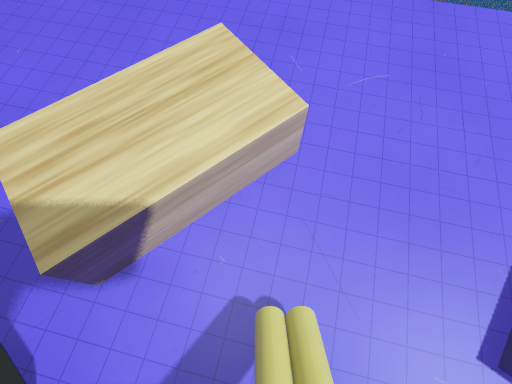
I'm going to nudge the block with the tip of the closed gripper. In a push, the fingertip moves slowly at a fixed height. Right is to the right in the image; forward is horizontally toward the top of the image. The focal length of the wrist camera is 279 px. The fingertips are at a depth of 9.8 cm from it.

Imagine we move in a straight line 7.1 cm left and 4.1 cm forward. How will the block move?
It slides, and turns clockwise by about 25° (seen from above).
